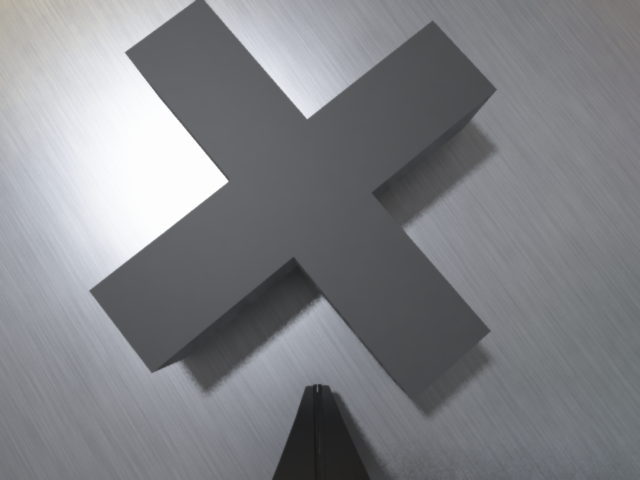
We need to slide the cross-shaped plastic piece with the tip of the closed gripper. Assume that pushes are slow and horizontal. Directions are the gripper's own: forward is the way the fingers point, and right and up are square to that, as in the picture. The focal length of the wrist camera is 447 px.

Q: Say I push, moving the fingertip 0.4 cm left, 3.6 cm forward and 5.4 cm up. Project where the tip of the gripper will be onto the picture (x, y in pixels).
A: [300, 192]

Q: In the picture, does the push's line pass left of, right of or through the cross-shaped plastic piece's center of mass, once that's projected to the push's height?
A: Through it

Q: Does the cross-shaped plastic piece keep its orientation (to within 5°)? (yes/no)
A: yes

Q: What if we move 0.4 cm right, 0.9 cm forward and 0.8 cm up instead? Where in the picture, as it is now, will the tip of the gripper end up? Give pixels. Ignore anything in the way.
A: [329, 352]

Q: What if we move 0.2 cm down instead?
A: [317, 397]

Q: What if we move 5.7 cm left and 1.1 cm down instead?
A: [143, 424]
